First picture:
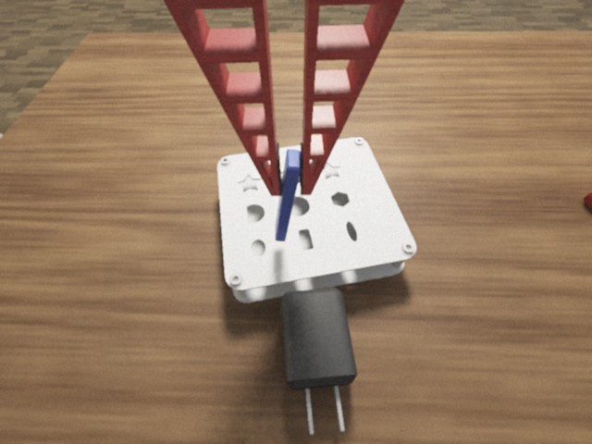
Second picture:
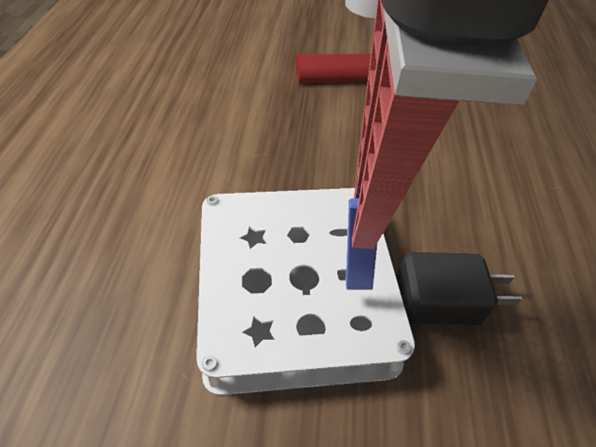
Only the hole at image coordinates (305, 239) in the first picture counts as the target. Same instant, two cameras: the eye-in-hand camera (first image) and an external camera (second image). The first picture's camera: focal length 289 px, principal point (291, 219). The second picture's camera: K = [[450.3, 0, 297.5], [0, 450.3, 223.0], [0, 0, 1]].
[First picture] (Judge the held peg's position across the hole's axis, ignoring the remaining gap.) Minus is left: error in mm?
-14 mm
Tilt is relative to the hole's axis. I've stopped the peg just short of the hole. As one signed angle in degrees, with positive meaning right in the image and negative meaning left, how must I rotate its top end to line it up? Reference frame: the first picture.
-8.9°
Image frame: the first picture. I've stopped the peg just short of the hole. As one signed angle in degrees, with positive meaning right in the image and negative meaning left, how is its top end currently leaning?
8.9°
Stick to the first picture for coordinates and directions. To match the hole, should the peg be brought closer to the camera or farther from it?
Farther
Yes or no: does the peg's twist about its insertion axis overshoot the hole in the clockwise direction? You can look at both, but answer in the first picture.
Yes
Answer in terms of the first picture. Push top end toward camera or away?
toward
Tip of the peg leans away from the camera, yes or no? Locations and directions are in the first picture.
No
